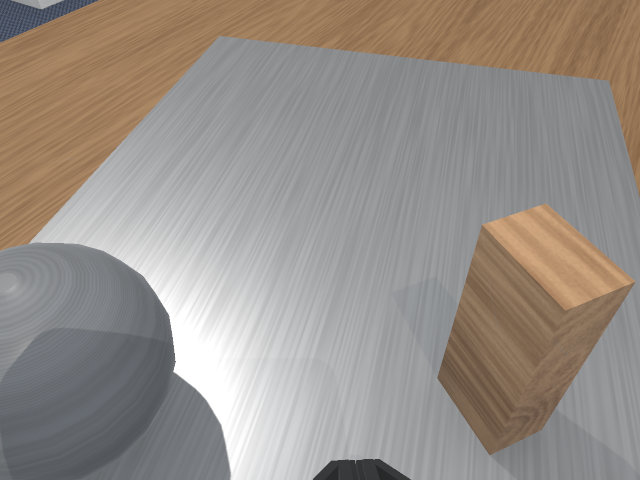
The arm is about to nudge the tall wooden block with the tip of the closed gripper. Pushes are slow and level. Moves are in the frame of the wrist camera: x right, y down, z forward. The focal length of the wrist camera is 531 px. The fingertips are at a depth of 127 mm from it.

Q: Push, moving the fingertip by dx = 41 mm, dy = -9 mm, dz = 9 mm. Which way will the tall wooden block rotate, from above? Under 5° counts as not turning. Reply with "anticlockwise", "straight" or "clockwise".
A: anticlockwise
